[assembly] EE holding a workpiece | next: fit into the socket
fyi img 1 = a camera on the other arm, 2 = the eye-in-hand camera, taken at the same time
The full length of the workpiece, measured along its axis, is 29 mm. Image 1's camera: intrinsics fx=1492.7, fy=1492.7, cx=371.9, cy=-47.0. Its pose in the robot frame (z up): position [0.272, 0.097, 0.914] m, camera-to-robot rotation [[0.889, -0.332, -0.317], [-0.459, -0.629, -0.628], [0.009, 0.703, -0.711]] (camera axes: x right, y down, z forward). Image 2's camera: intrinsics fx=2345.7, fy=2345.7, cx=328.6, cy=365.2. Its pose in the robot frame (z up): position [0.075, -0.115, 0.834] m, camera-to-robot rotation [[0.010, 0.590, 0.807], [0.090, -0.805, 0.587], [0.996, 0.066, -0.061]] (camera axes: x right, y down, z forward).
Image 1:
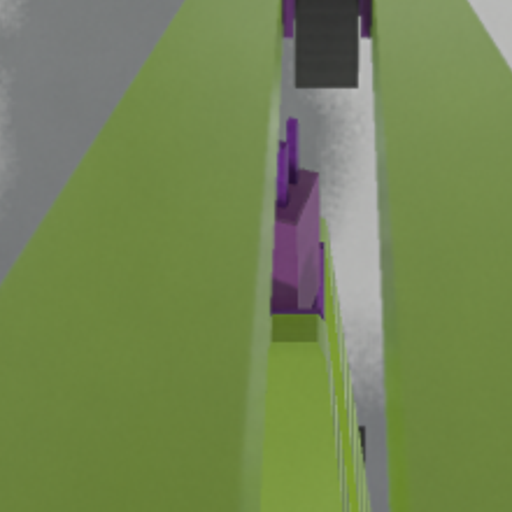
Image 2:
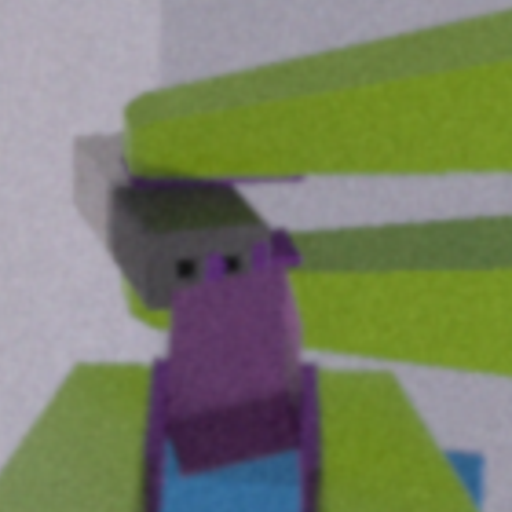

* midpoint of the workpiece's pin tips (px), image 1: [286, 132]
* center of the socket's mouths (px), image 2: [208, 267]
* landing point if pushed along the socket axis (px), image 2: [208, 217]
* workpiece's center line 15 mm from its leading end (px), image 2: [236, 340]
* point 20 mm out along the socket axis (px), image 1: [326, 240]
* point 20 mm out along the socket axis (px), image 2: [295, 376]
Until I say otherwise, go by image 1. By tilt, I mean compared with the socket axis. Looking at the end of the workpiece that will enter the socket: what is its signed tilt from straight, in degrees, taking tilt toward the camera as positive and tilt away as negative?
19°
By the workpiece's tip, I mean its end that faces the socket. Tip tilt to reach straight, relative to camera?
19° away from the camera.
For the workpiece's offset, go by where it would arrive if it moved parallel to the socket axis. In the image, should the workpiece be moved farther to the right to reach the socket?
Yes
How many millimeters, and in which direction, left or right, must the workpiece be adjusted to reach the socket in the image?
4 mm, right
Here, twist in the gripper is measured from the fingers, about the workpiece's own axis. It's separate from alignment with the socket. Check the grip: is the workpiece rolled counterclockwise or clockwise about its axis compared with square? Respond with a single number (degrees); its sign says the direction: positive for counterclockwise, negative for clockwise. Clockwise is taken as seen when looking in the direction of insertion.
17
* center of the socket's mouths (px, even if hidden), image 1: [326, 68]
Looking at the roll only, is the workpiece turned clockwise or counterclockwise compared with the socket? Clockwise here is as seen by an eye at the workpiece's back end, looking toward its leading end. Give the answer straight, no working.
counterclockwise
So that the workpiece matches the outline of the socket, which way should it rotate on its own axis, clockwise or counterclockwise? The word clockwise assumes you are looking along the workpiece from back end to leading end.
clockwise
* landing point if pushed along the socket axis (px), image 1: [286, 67]
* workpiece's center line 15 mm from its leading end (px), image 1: [289, 229]
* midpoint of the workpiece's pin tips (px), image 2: [238, 254]
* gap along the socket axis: 7 mm
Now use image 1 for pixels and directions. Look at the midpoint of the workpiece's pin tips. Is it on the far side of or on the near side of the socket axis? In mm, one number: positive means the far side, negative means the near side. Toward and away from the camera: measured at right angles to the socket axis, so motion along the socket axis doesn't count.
0
